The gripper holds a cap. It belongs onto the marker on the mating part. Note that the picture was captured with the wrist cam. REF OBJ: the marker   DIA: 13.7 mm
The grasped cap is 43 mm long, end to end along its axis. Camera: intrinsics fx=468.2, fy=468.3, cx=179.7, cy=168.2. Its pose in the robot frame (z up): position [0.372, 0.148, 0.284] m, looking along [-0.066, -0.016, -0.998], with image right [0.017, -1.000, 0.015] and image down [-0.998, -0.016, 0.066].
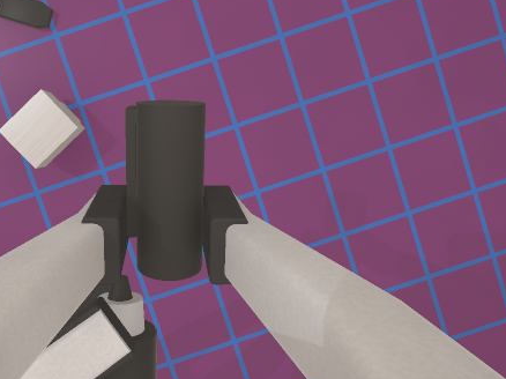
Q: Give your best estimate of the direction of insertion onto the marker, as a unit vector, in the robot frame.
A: [-1.00, 0.00, 0.04]

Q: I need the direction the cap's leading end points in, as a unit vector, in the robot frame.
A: [-0.99, -0.01, -0.15]

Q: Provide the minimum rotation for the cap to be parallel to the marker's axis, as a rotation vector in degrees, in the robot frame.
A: [0, 11, 0]

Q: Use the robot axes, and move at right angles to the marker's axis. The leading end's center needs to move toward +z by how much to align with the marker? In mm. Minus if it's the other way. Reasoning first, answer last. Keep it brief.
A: Move to the right ≈ -13.2 mm, along [0.00, -1.00, -0.06]
Move further from the camera ≈ 4.2 mm, along [-0.04, 0.06, -1.00]
z: -13.2 × -0.06 + 4.2 × -1.0 = -3.4 mm
So: -3.4

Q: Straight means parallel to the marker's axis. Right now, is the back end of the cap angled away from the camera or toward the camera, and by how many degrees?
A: Toward the camera, 11 degrees

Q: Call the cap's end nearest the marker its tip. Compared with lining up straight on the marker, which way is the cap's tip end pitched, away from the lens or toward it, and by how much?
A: Away from the lens, 11°

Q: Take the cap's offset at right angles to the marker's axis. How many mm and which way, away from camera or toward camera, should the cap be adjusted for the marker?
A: 4.2 mm away from the camera.

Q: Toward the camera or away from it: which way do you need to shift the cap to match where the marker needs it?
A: Away

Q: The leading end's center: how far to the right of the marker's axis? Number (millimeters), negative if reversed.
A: +13.2

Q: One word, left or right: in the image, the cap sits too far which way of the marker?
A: right

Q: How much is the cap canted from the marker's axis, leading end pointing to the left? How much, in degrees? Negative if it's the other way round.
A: -1
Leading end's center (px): (169, 266)
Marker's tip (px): (120, 276)
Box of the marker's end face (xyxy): [112, 275, 127, 278]
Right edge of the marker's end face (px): (127, 276)
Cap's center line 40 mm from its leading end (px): (170, 116)
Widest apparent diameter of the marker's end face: 15 px
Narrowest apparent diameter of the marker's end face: 4 px
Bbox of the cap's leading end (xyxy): [137, 254, 201, 281]
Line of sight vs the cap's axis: 66 degrees
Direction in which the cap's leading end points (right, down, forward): [-0.01, 0.98, 0.22]
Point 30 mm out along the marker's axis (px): (121, 167)
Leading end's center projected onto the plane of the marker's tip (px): (169, 280)
